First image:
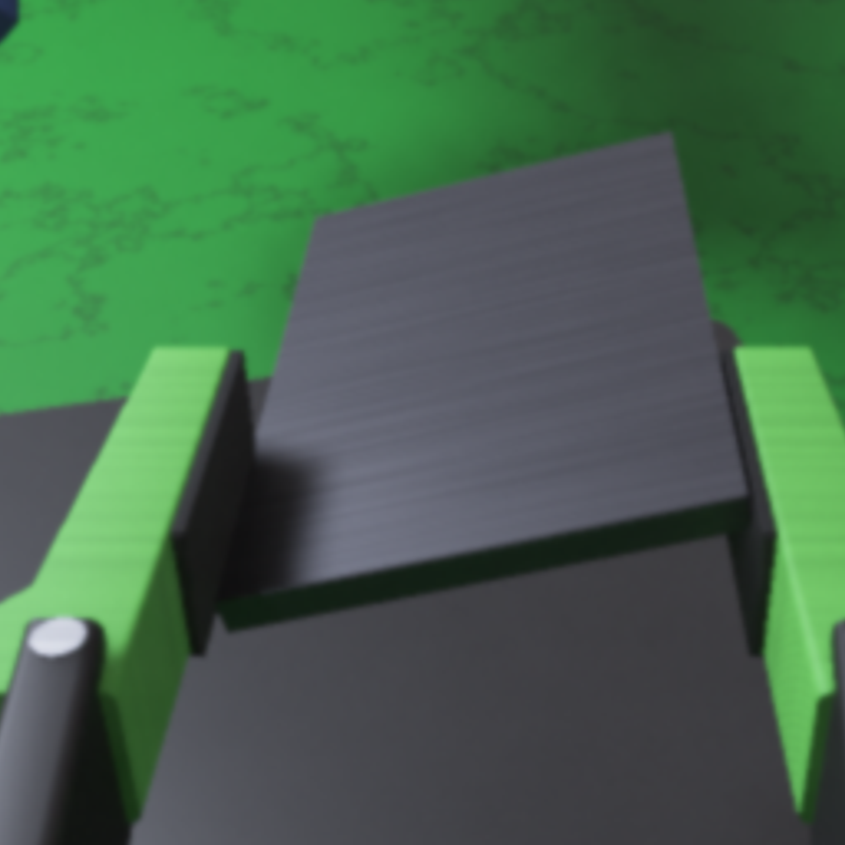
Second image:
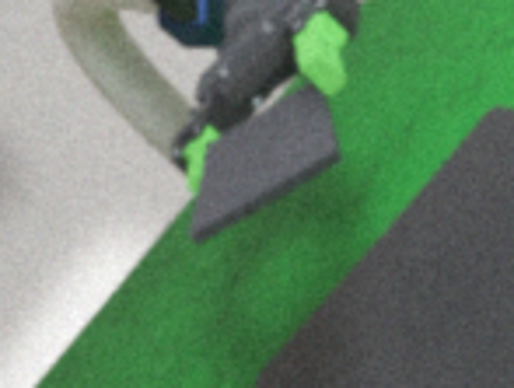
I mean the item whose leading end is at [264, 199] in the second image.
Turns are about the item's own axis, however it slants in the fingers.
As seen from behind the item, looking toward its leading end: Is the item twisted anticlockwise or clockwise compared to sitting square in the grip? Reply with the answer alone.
Anticlockwise
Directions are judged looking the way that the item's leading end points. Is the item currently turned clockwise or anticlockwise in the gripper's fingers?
Anticlockwise
